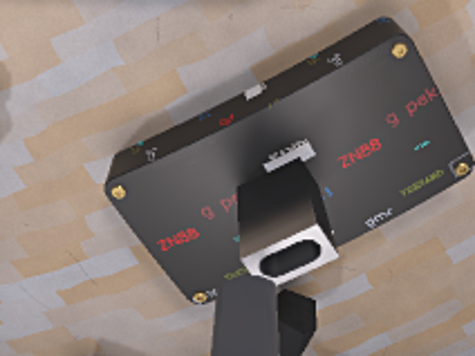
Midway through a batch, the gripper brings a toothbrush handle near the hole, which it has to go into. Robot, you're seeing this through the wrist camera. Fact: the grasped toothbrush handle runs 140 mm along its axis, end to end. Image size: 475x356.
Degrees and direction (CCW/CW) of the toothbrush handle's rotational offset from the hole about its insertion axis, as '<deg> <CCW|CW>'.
18.9 CW

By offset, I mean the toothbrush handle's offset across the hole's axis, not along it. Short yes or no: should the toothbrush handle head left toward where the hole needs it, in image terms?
No

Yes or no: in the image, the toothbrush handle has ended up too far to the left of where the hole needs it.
Yes

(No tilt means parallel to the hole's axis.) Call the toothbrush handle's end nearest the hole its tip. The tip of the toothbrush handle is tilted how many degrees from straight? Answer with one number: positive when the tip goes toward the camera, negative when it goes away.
-4.2°

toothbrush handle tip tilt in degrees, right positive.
2.4

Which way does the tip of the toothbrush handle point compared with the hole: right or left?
Right
